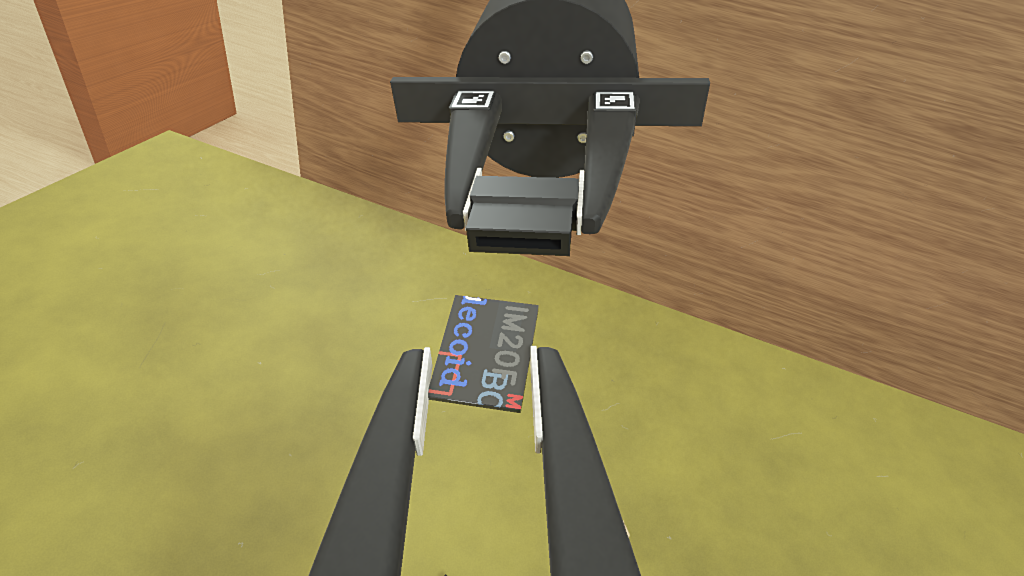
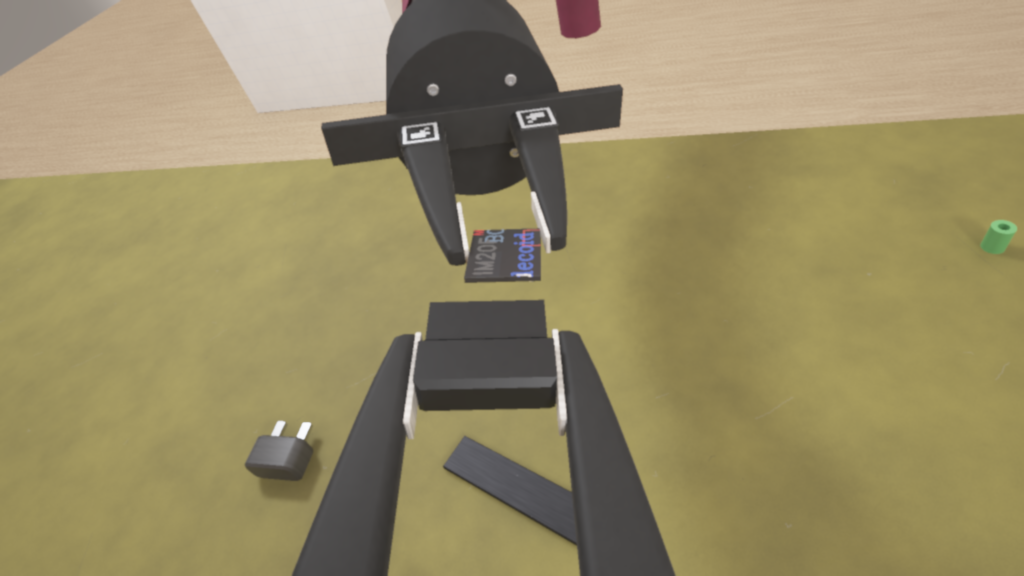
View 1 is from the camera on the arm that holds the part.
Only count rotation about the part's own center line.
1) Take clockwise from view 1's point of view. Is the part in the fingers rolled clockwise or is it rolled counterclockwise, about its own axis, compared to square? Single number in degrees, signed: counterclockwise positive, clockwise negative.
+2
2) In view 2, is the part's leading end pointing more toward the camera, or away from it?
toward
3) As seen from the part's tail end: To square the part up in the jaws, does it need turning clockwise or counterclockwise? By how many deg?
clockwise, 2 degrees
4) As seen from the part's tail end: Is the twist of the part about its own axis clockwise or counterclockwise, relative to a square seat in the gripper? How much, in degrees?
counterclockwise, 2 degrees
